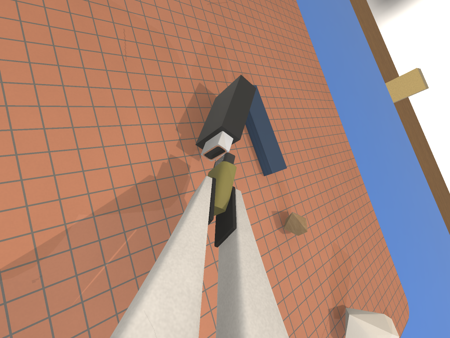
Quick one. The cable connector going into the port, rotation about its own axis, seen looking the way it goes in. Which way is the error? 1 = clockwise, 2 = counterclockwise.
2
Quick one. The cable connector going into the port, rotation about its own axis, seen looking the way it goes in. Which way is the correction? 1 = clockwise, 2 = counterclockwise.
1
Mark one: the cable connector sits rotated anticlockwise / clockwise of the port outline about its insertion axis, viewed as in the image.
anticlockwise
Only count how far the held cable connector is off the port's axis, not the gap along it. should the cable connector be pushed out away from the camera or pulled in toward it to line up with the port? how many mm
pushed out away from the camera, 7.5 mm
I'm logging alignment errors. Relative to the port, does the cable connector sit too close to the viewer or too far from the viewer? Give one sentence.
It sits too close to the viewer.
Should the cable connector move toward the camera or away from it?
away
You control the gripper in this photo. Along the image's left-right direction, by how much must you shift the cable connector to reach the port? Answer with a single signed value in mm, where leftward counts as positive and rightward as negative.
+6.4 mm
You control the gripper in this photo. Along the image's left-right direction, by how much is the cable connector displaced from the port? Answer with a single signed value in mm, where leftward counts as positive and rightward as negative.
-6.4 mm
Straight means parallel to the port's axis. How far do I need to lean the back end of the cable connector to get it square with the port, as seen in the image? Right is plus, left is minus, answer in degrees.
-4°
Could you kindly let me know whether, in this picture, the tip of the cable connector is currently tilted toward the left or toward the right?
The tip is tilted toward the left.
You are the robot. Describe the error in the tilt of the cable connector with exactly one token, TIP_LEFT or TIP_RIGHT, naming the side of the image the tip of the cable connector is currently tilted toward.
TIP_LEFT
